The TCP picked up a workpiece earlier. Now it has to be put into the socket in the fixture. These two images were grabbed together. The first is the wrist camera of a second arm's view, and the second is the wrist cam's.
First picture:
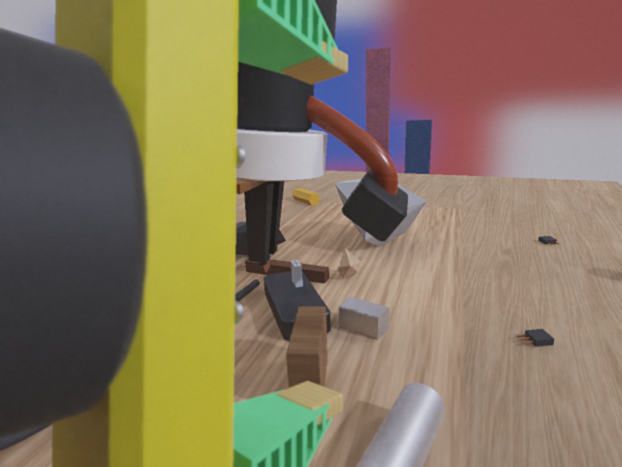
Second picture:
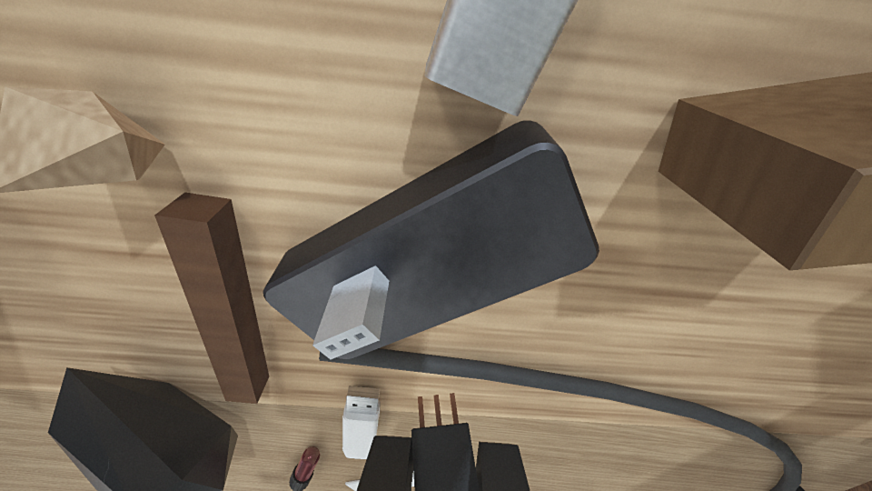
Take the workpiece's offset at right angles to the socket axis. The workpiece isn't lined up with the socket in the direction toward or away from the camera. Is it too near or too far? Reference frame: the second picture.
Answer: Too far
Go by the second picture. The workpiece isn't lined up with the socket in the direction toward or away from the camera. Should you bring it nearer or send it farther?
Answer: Nearer
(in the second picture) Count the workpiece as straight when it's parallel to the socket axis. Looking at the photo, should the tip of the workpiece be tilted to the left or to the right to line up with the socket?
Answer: To the right.
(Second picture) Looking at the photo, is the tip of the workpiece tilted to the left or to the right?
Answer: To the left.
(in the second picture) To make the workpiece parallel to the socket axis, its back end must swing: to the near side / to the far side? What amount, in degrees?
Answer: near side, 9.9°
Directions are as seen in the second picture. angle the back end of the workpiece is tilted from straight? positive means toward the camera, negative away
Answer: -9.9°
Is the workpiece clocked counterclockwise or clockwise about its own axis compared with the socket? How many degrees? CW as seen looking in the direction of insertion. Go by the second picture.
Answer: clockwise, 30.1°
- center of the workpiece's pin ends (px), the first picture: (268, 269)
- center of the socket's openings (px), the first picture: (296, 263)
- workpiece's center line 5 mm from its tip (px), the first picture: (265, 263)
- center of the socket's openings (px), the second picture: (345, 342)
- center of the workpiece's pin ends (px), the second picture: (436, 395)
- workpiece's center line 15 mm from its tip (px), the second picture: (445, 478)
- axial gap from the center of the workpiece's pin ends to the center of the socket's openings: 1.6 mm
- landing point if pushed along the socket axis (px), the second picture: (436, 388)
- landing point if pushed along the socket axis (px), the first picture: (268, 271)
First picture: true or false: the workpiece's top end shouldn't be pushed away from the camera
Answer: false
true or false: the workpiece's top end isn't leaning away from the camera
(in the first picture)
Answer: true
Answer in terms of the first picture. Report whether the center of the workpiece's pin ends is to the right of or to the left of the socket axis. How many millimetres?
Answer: left, 20.9 mm
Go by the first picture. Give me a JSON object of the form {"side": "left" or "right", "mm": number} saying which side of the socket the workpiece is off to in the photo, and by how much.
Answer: {"side": "left", "mm": 20.9}
